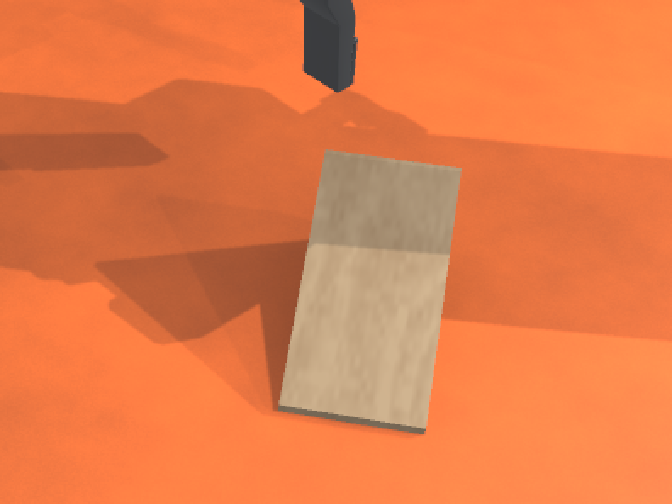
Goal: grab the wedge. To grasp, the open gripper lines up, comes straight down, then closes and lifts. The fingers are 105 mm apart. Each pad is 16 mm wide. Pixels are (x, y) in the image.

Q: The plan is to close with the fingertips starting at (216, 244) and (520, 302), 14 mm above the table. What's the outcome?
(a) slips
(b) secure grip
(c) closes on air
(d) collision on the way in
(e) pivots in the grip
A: b
